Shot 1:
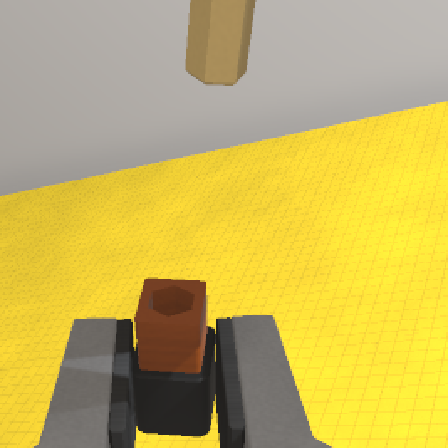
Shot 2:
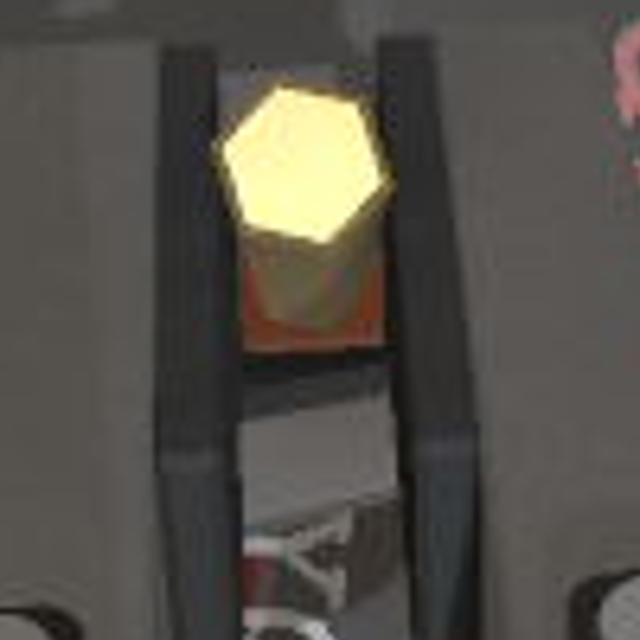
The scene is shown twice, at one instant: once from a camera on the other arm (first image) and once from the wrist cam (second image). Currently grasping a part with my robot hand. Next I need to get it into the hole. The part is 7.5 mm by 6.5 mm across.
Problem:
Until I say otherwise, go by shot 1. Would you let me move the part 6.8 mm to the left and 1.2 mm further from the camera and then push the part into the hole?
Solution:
Not yet. Tilt the part's rear end 6° to the left, pivoting on its tip. Twist it 16° anticlockwise, as seen from its rear end. Then make that move, and push it straight in.
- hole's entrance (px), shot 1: (171, 300)
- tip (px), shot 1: (215, 74)
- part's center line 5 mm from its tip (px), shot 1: (219, 31)
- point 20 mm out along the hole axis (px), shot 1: (165, 184)
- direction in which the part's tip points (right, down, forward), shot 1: [-0.11, 0.67, 0.74]
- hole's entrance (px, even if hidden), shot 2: (311, 263)
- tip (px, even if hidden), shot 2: (308, 275)
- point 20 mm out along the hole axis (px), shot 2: (309, 212)
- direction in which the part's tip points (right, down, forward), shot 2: [-0.06, 0.02, 1.00]
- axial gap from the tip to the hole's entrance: 35.2 mm
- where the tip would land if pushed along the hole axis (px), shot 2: (313, 354)
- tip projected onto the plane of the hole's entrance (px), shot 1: (215, 304)
